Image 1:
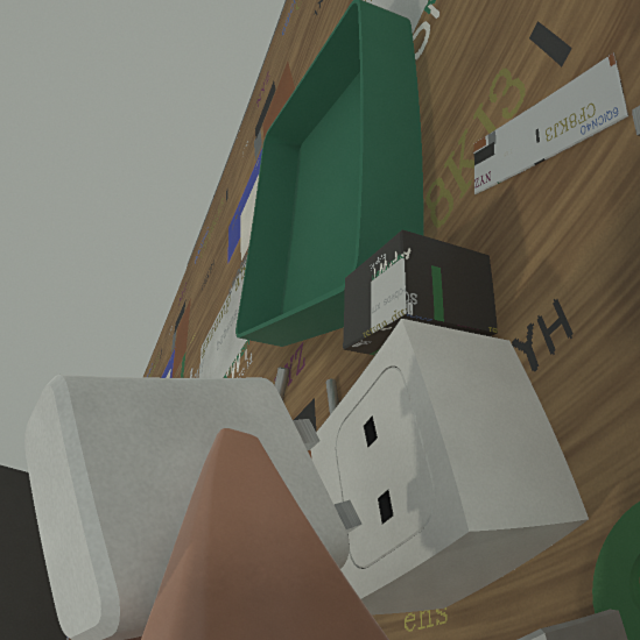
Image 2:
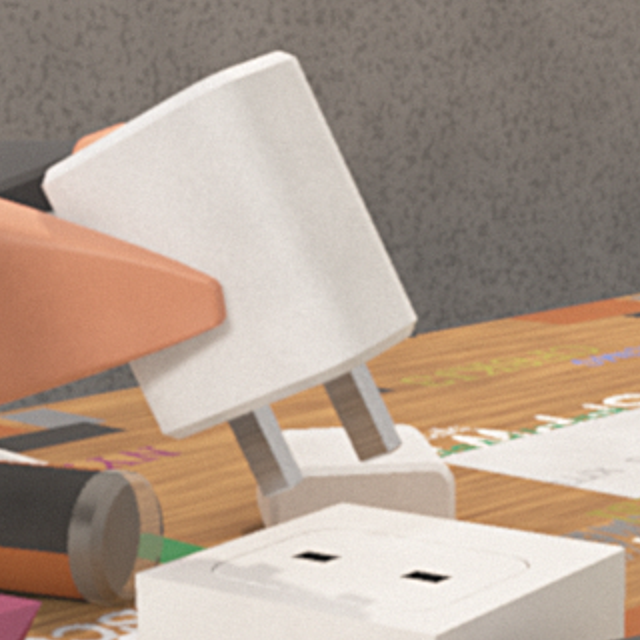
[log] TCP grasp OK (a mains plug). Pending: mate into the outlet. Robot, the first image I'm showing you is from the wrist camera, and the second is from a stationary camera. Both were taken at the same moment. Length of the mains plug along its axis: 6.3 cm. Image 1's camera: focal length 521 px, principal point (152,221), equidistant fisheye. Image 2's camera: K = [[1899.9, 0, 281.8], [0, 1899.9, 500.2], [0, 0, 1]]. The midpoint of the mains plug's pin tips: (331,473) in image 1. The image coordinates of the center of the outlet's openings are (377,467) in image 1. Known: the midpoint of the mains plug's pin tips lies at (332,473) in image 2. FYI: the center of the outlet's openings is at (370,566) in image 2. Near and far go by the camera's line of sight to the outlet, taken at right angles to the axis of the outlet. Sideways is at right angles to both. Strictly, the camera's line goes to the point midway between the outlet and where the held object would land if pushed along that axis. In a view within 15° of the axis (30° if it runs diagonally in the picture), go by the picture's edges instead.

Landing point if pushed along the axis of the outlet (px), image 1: (388,478)
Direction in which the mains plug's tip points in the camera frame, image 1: [0.87, 0.16, 0.46]
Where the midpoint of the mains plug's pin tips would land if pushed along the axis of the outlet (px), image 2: (334,566)
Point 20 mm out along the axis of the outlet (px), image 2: (367,445)
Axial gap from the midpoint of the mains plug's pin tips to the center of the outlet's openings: 15.6 mm

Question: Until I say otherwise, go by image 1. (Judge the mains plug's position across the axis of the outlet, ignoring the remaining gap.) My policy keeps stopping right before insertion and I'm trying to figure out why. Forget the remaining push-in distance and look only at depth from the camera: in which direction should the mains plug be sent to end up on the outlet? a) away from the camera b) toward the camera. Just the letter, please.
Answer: a

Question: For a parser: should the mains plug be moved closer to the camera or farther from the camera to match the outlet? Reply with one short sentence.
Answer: It should be moved farther from the camera.
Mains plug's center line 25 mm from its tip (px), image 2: (265,331)
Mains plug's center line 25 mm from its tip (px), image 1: (244,491)
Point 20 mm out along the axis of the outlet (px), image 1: (305,460)

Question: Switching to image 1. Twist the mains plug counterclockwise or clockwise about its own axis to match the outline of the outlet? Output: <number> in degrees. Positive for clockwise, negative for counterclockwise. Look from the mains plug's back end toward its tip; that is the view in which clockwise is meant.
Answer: 0
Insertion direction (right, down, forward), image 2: [0.03, 0.97, 0.24]

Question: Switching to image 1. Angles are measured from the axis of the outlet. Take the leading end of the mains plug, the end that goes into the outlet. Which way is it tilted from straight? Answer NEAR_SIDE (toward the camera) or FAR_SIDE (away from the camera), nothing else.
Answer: FAR_SIDE

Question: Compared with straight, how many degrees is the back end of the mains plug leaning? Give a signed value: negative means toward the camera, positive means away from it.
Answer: -21°

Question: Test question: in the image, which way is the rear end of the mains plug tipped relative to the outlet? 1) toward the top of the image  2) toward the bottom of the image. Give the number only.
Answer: 2

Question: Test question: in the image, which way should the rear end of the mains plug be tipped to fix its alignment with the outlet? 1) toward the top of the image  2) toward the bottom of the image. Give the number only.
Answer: 1

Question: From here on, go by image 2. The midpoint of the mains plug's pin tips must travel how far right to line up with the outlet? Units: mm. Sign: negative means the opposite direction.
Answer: 5.7

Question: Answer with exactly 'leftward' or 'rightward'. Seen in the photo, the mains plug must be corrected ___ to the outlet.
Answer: rightward
